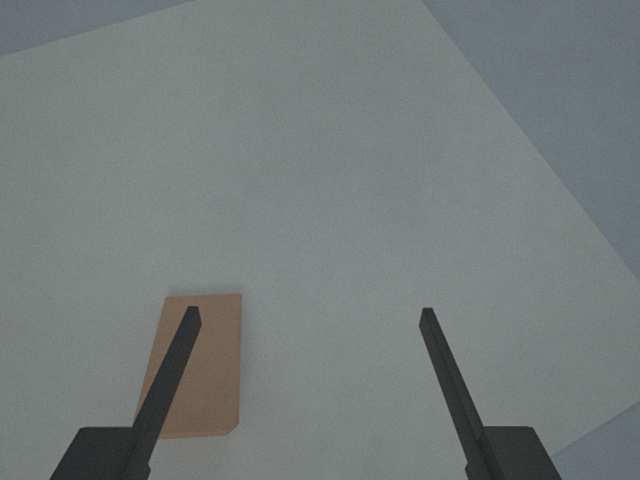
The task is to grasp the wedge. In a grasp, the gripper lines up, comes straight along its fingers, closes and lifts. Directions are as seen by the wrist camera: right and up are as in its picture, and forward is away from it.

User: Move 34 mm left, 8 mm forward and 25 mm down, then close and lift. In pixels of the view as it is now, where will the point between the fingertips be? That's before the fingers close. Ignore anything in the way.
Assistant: (240, 366)

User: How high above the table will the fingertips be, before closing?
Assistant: 17 mm

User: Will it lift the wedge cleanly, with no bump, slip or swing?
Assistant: Yes
